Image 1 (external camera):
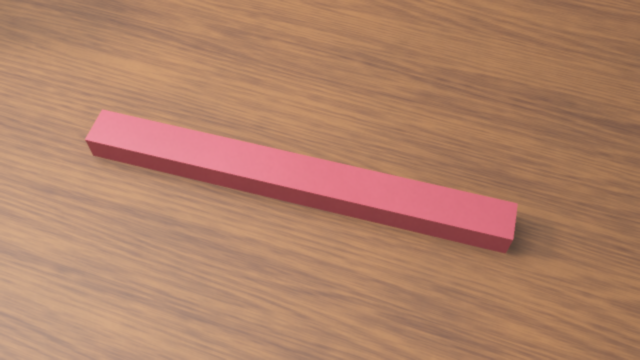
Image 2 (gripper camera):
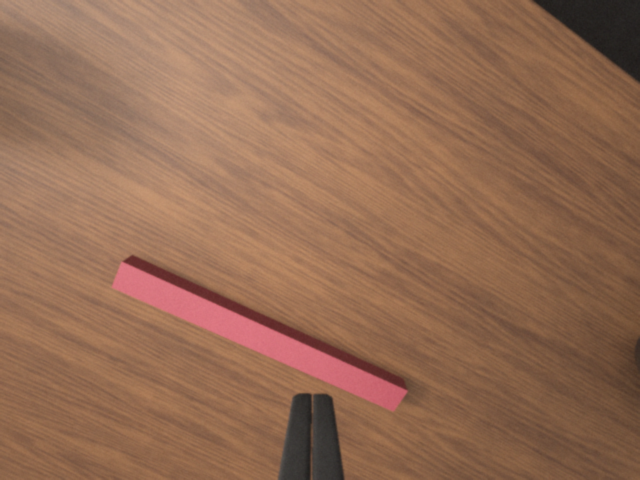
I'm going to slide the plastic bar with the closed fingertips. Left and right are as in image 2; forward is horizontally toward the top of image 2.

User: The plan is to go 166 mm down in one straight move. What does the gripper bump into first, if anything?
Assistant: Nothing
